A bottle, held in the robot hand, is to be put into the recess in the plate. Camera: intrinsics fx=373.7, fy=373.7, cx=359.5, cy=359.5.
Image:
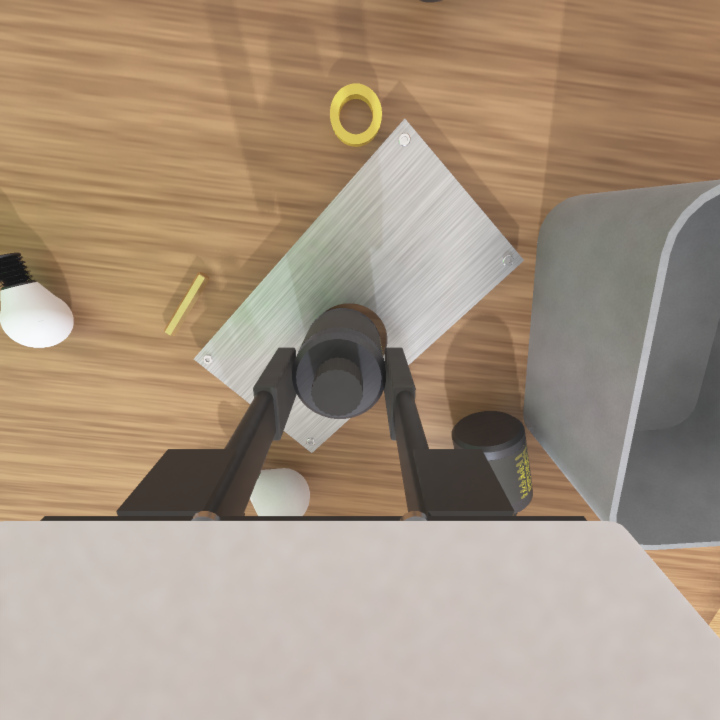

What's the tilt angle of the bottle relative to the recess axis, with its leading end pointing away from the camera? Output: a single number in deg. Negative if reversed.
0
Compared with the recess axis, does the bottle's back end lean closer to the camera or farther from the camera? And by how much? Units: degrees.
0°
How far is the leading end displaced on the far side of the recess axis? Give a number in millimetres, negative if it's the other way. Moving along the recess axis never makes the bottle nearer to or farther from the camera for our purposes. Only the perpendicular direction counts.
0.6
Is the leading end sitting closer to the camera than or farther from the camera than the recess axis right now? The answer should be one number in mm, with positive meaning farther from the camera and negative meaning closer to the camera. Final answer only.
0.6
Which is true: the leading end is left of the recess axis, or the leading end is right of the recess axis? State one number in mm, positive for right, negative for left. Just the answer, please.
-2.8
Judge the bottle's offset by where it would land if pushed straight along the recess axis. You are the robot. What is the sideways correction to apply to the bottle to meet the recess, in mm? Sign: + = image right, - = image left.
+2.8 mm
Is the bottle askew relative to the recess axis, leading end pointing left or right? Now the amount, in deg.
0°
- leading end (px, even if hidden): [343, 343]
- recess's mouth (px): [349, 340]
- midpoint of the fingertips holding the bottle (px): [340, 369]
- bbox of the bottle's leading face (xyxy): [310, 311, 376, 373]
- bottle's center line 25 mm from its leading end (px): [341, 361]
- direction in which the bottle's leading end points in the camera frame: [0.00, -0.35, 0.94]
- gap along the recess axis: 4.0 mm
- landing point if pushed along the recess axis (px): [343, 341]
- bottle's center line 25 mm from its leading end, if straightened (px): [341, 361]
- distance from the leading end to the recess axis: 2.9 mm
